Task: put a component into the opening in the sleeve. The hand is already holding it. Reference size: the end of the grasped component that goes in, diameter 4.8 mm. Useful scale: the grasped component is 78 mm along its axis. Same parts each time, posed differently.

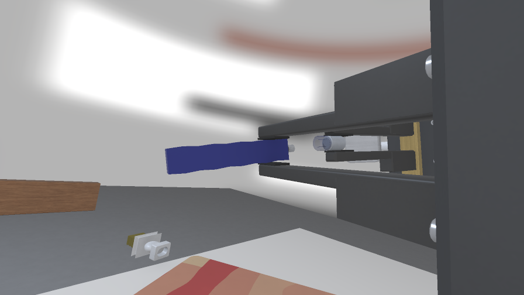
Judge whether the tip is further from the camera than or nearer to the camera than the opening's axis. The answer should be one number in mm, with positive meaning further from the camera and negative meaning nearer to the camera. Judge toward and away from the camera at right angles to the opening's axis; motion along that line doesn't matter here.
0.1
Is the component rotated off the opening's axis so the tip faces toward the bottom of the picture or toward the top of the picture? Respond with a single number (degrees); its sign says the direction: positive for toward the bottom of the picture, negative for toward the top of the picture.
-4.4
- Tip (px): [292, 148]

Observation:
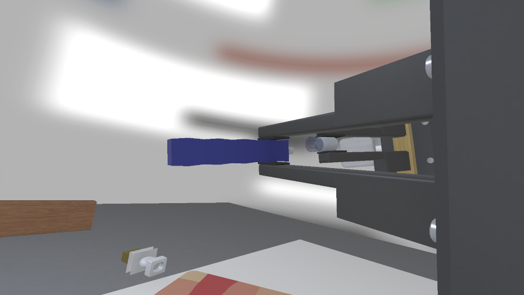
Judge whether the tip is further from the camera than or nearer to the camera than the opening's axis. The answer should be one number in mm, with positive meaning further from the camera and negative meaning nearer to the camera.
-0.3
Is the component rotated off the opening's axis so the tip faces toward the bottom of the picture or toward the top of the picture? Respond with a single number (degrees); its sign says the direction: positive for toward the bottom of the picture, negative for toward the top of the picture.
0.2
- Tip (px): [291, 150]

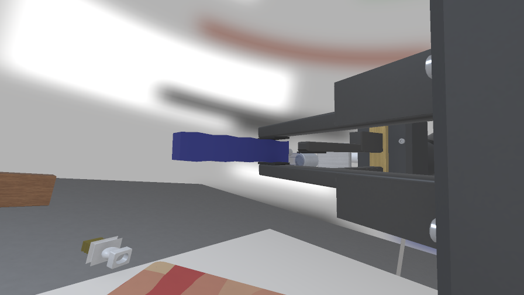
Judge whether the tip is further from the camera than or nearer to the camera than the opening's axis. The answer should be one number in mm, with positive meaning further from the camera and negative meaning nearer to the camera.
-0.5
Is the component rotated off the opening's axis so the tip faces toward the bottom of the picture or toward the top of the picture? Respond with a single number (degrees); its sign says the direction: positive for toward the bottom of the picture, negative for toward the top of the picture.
1.4
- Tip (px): [290, 152]

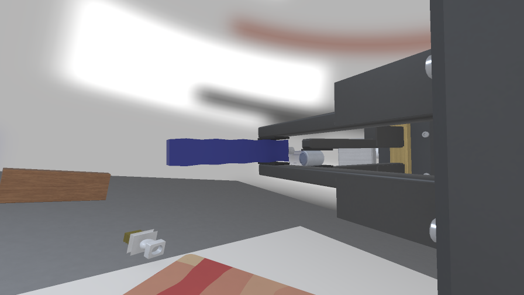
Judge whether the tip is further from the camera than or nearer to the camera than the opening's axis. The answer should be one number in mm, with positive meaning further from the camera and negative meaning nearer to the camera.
-0.5
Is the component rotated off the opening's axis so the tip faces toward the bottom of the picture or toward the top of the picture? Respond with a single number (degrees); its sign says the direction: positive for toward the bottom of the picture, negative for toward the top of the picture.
0.0
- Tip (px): [292, 150]

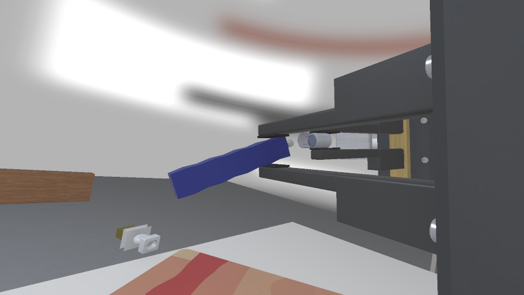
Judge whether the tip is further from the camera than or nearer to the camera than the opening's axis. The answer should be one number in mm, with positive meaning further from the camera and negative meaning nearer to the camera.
-0.2
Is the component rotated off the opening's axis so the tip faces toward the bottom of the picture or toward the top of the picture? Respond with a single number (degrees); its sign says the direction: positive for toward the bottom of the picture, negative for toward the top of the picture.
-16.5
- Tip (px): [291, 142]
